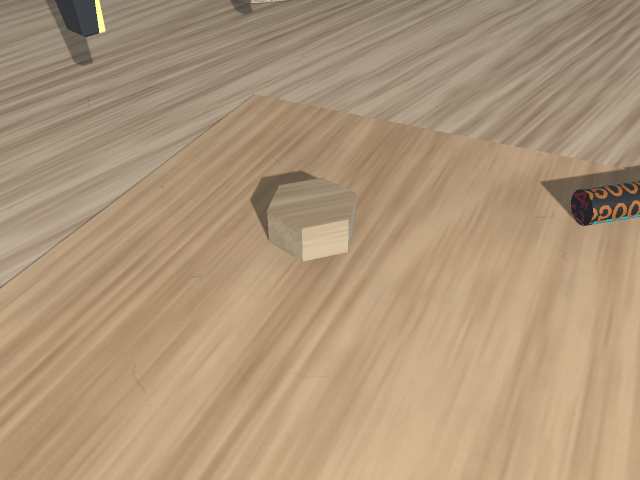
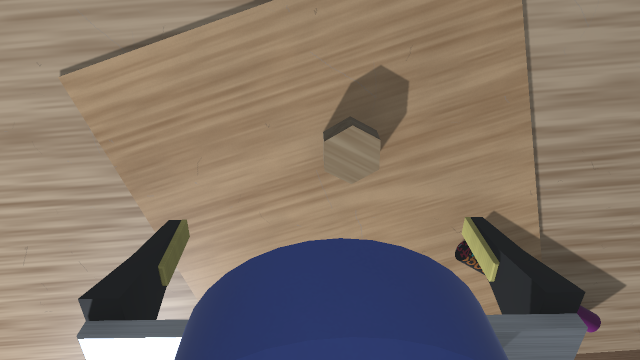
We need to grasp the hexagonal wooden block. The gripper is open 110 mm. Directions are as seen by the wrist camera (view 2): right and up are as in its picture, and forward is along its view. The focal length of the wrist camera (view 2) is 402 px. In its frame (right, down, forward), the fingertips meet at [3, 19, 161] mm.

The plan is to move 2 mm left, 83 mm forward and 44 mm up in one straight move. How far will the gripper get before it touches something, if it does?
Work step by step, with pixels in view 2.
Path of the gripper's tip: [326, 226] to [320, 138]
Height above the table: 106 mm to 12 mm
Nothing is in the way.
Answer: All the way

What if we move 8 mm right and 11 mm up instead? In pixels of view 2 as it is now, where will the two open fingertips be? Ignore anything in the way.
[208, 200] and [482, 198]

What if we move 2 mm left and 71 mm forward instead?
[226, 213] and [416, 211]

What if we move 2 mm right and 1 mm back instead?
[191, 228] and [468, 225]

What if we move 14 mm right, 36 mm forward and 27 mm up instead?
[241, 162] and [465, 161]

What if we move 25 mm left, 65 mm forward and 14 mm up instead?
[181, 188] and [377, 186]

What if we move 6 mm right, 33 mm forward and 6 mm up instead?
[224, 206] and [451, 204]

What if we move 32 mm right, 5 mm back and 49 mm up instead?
[268, 100] and [550, 99]

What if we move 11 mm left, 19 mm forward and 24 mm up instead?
[179, 169] and [424, 167]
